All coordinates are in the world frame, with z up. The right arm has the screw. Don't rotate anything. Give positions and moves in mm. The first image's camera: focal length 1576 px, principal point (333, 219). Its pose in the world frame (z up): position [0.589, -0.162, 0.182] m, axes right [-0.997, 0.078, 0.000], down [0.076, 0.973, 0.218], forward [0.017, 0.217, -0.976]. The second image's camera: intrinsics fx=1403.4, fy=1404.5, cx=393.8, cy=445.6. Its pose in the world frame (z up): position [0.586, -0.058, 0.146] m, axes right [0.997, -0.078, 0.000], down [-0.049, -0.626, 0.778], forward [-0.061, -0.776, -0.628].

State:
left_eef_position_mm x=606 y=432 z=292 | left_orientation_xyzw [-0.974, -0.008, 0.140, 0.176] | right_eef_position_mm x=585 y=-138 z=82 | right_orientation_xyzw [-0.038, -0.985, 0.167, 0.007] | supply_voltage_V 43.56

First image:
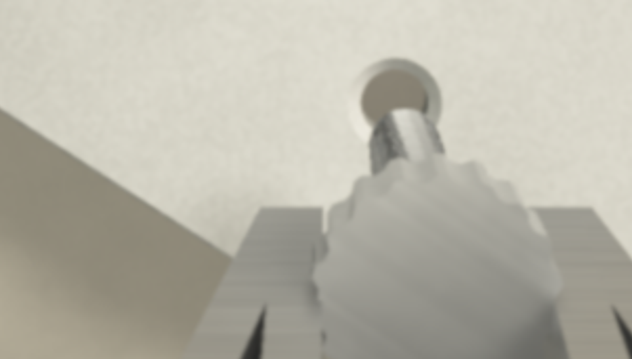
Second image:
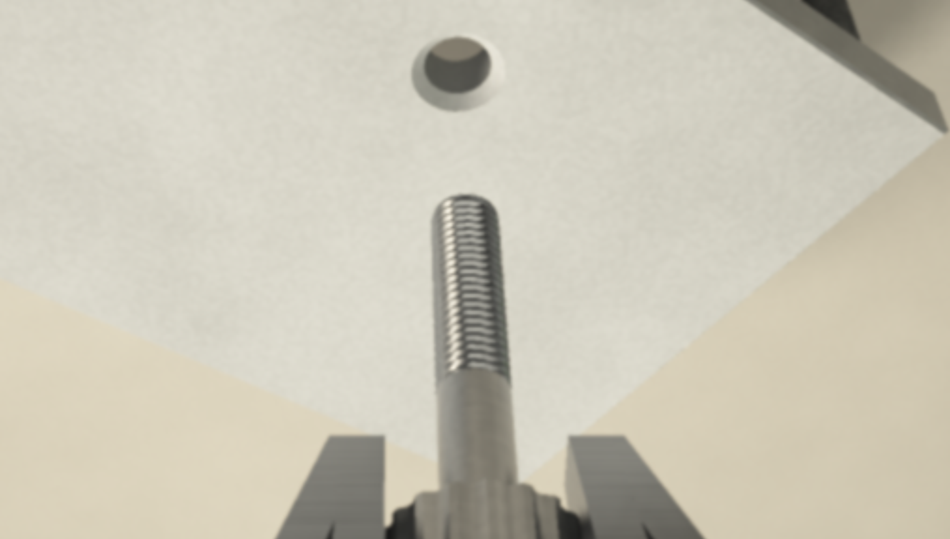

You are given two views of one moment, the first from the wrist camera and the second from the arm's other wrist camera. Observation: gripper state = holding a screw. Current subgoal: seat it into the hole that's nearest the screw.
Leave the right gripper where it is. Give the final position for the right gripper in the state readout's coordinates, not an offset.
x=585 y=-138 z=82
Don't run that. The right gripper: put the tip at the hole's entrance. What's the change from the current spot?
x=0 y=0 z=-21
